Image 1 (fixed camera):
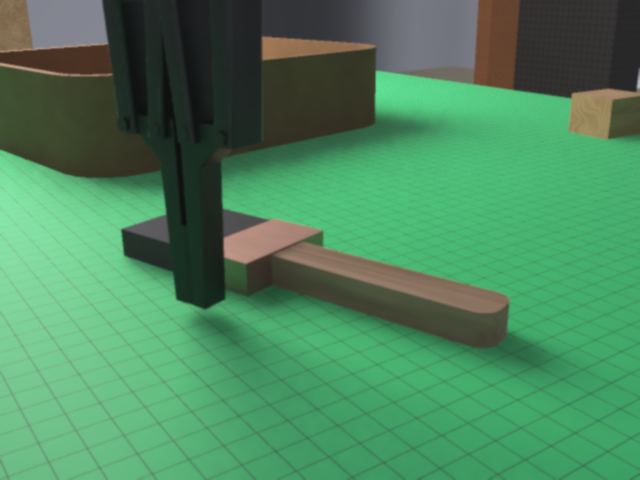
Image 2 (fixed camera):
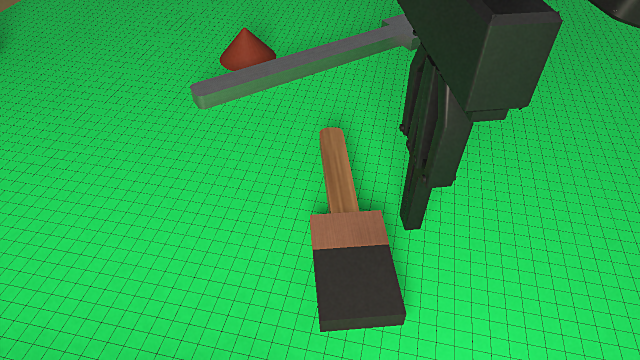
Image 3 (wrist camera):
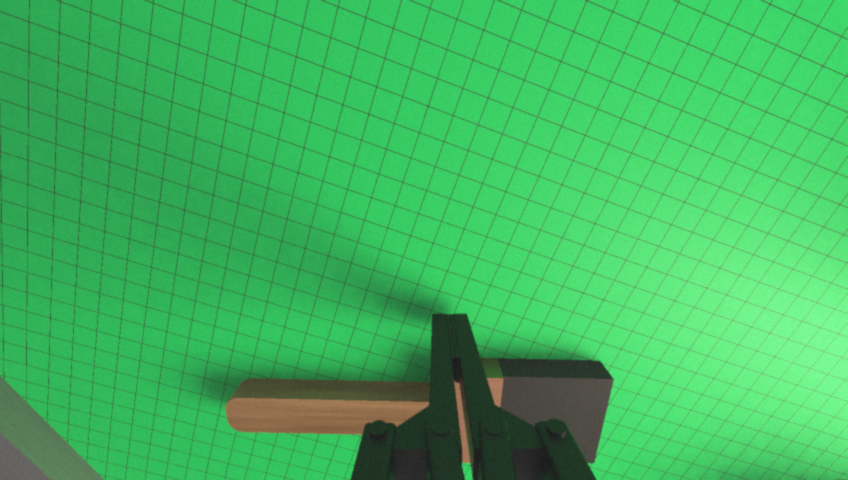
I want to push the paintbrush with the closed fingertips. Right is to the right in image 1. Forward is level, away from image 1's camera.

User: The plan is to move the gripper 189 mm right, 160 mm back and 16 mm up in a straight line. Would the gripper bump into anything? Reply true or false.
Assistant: false
